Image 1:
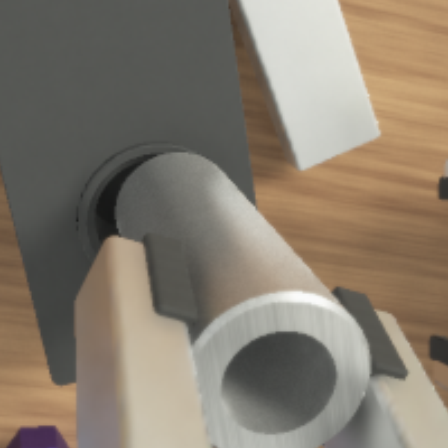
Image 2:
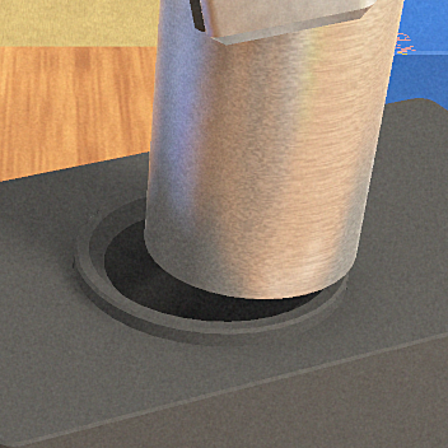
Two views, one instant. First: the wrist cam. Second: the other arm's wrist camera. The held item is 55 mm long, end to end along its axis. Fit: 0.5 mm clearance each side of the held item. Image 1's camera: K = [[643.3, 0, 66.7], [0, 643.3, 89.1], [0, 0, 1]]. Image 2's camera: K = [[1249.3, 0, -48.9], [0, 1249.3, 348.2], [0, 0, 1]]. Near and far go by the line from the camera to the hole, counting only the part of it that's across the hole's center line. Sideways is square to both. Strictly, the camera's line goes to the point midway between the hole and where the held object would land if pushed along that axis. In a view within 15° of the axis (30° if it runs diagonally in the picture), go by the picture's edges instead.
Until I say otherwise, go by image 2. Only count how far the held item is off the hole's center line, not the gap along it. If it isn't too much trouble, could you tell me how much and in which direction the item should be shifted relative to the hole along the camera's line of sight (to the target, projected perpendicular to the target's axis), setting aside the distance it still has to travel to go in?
1.7 mm away from the camera
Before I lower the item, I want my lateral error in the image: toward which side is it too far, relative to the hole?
The right.
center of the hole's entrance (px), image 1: (156, 219)
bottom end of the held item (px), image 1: (175, 209)
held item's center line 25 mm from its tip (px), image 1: (210, 268)
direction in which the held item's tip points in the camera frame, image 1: [-0.08, -0.23, 0.97]
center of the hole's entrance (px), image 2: (209, 251)
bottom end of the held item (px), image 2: (248, 240)
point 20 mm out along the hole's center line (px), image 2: (225, 107)
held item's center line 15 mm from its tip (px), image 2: (262, 130)
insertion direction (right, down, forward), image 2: [0.03, 0.80, 0.60]
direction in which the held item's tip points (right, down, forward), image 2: [0.04, 0.80, 0.60]
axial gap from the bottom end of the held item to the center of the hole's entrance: 3.2 mm
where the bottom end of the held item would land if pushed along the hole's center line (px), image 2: (246, 261)
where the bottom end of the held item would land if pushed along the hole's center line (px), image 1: (171, 203)
